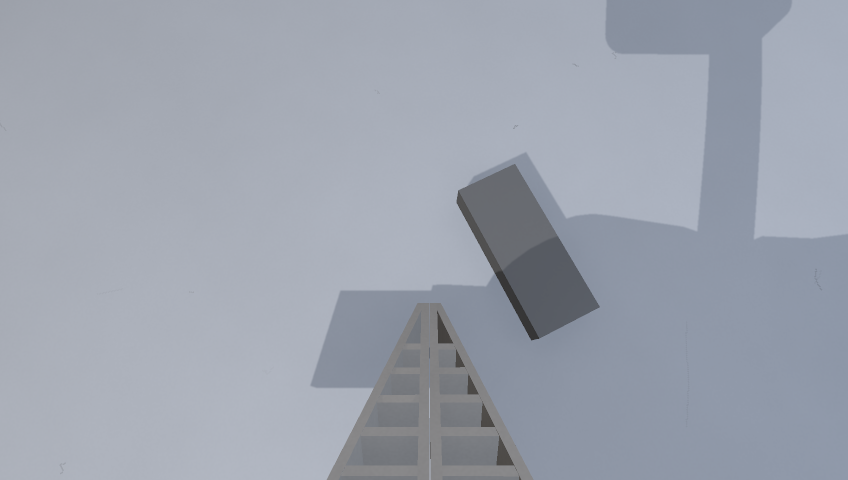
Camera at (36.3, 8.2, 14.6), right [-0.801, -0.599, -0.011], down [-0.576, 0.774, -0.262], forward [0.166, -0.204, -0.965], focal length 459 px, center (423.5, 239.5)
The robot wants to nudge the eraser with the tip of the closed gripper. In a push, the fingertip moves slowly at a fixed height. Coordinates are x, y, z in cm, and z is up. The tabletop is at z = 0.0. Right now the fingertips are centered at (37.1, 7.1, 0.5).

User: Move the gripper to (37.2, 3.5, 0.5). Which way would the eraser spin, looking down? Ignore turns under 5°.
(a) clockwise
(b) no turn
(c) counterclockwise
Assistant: a
